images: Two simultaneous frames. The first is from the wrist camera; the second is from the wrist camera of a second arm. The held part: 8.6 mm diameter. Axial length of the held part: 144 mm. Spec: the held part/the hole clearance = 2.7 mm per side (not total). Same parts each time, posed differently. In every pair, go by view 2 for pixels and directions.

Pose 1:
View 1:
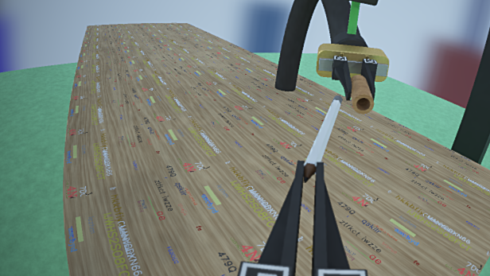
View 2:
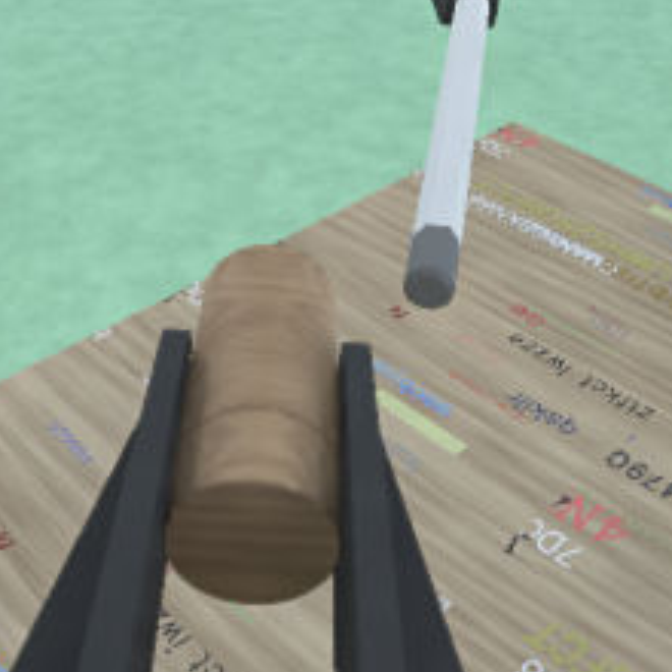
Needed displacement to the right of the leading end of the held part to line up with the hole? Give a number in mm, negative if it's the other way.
-25.7
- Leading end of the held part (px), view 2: (428, 291)

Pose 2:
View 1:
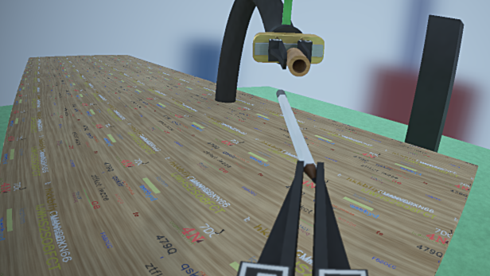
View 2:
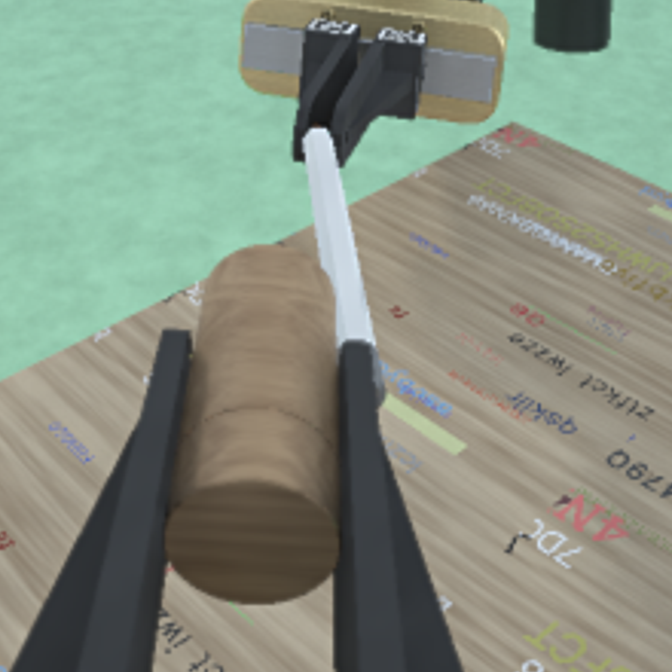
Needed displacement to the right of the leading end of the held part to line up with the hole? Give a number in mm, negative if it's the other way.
-16.1
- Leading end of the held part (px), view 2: (363, 397)

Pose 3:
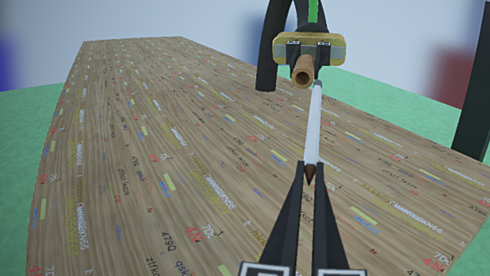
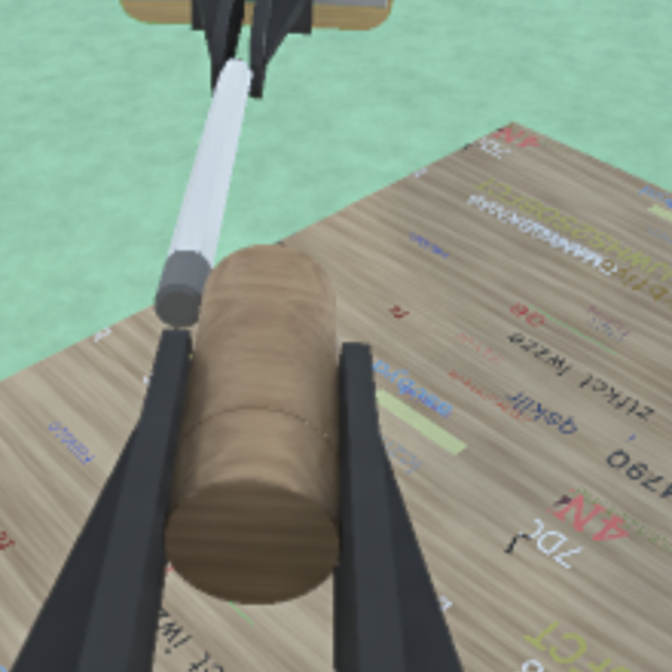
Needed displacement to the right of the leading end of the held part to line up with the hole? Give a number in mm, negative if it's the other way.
14.4
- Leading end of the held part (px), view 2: (178, 309)

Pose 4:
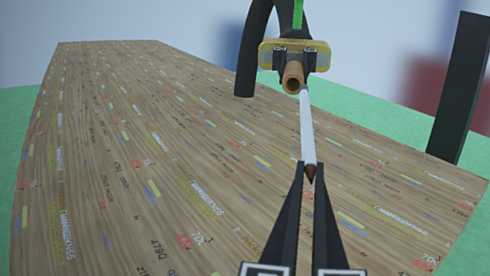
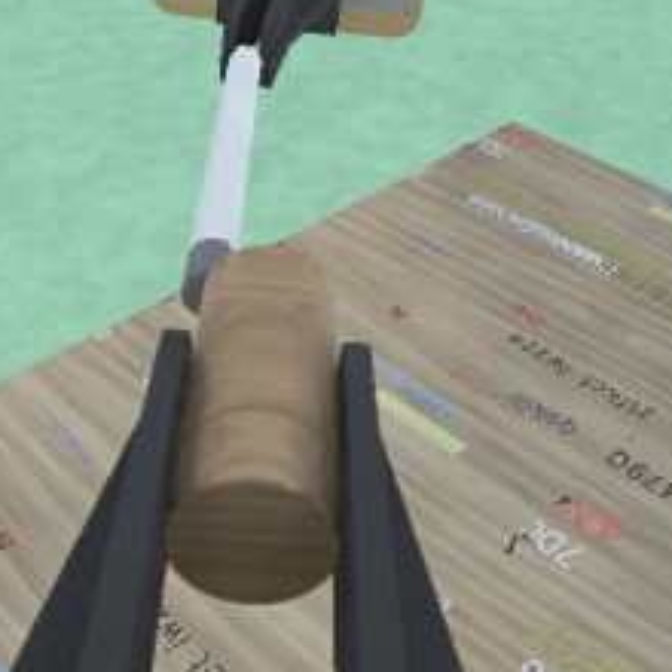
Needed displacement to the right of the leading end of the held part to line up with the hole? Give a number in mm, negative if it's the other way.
10.3
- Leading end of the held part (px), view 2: (206, 297)
